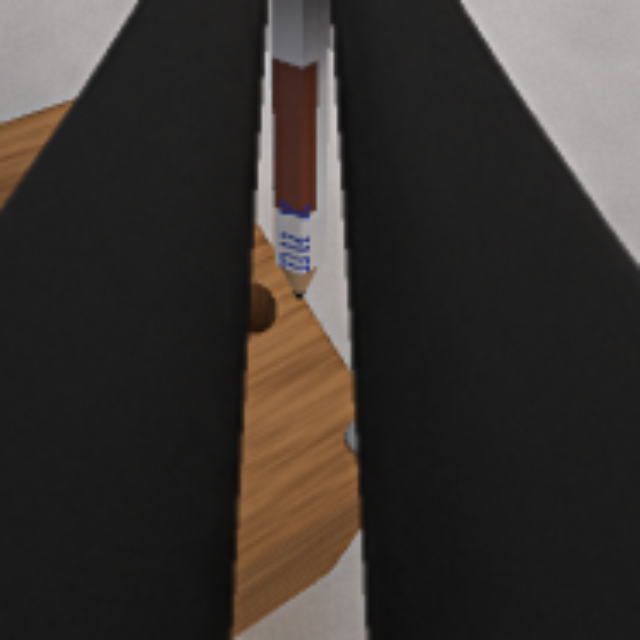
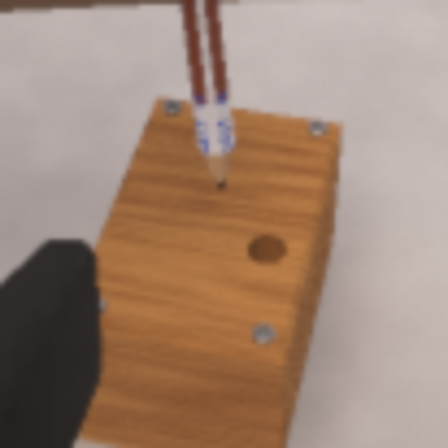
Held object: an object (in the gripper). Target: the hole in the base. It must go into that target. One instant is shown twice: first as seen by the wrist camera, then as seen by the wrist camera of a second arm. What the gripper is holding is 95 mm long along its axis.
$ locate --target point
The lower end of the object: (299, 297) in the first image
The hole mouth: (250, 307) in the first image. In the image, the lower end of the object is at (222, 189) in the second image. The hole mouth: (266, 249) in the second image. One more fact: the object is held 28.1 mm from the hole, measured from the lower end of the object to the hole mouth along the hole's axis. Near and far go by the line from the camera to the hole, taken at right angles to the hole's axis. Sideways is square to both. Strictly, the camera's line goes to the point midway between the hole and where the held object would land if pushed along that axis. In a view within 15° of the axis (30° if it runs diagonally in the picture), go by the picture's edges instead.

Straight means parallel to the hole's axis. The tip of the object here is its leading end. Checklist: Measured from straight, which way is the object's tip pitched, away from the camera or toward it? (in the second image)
The tip is pitched 14° toward the camera.

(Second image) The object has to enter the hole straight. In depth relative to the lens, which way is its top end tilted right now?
Away from the lens

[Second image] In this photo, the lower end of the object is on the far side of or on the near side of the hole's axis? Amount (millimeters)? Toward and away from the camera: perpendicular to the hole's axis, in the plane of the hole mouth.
near side, 10.4 mm

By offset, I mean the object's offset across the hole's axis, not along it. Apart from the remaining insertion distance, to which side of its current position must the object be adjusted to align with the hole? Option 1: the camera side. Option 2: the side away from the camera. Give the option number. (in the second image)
2

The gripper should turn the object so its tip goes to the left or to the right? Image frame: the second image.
So the tip goes to the left.

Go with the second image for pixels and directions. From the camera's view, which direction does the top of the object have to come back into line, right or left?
Right

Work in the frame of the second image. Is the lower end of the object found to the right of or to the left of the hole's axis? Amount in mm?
left, 9.6 mm

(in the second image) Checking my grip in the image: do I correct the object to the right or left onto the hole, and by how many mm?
Right, 9.6 mm
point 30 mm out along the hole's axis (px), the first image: (298, 196)
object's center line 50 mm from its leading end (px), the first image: (299, 12)
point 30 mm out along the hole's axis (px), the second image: (270, 148)
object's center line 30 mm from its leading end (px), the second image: (205, 52)
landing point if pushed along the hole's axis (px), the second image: (222, 283)
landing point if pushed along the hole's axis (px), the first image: (250, 398)

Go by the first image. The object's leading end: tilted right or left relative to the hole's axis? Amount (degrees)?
right, 16°

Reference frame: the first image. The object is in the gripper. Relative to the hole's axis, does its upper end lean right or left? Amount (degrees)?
left, 16°
